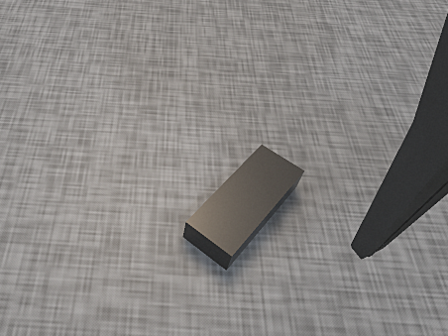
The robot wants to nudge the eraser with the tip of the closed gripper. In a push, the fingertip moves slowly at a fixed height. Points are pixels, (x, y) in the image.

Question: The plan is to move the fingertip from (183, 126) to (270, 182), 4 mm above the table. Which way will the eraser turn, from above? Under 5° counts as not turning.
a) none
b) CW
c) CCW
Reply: b
